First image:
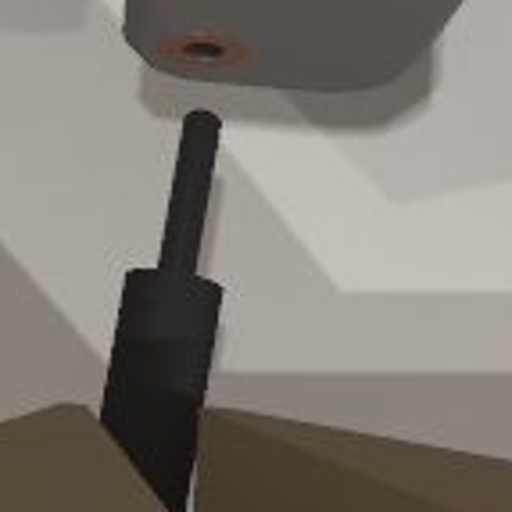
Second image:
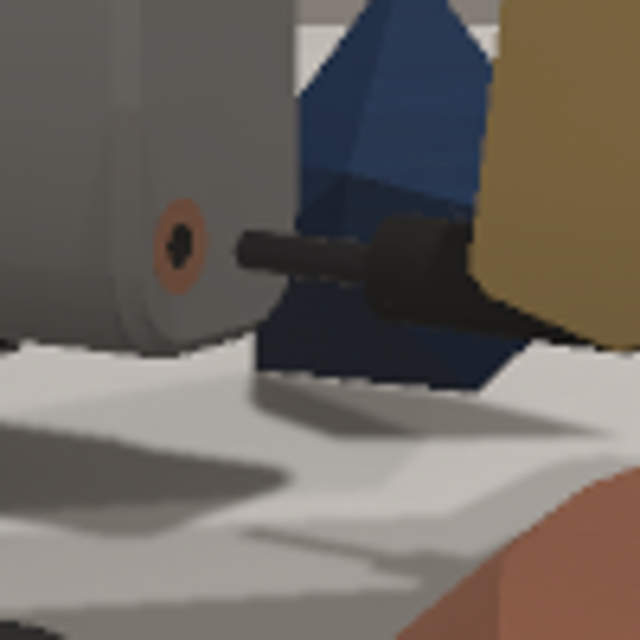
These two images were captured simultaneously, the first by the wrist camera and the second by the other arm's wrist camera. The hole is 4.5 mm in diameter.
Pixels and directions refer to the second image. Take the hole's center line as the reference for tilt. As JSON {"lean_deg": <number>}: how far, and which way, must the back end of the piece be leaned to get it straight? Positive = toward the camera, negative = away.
{"lean_deg": -5}
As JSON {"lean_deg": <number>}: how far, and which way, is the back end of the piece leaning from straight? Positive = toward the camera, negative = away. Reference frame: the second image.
{"lean_deg": 5}
